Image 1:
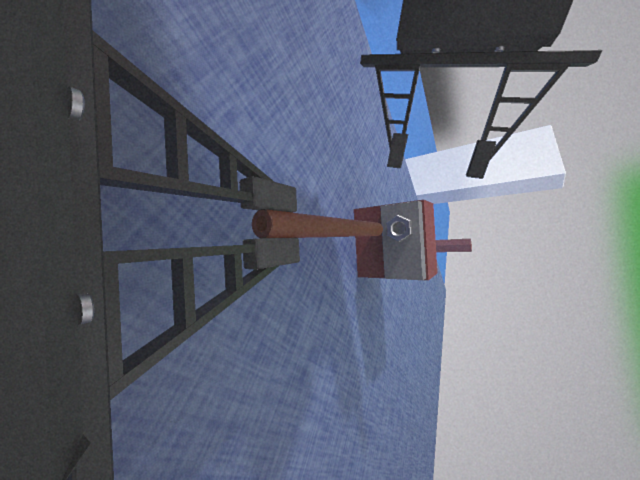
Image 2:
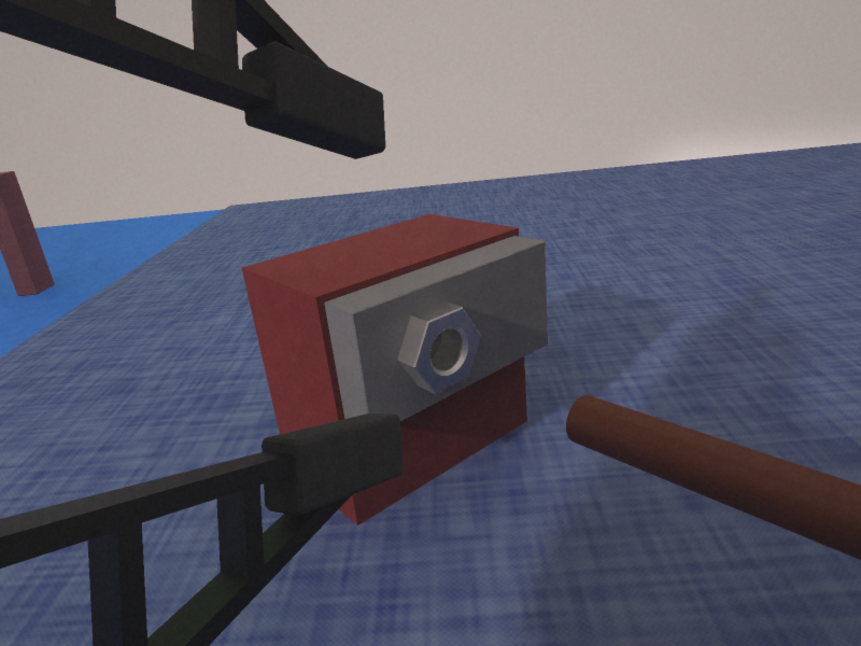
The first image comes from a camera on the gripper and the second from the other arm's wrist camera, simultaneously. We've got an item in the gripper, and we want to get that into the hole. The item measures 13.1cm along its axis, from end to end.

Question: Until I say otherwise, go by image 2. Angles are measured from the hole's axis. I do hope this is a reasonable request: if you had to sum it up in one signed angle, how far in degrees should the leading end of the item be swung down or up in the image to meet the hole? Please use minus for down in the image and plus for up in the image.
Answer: +2°

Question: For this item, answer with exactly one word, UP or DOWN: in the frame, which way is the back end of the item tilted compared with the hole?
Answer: UP

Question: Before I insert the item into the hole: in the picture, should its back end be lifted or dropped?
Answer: Dropped

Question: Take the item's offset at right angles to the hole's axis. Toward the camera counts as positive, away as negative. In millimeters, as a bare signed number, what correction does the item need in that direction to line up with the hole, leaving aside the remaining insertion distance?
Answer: 3.0

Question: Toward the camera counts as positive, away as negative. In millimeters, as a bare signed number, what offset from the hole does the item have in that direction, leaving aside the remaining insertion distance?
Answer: -3.0

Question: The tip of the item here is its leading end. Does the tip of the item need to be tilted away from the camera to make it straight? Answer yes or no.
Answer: no

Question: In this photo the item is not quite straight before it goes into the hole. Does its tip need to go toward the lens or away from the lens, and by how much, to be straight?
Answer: Toward the lens, 3°

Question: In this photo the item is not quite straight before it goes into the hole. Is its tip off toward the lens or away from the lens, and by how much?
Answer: Away from the lens, 3°

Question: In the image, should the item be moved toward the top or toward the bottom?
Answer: Top

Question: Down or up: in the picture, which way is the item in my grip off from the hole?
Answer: down

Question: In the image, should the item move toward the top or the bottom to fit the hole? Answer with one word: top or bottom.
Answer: top
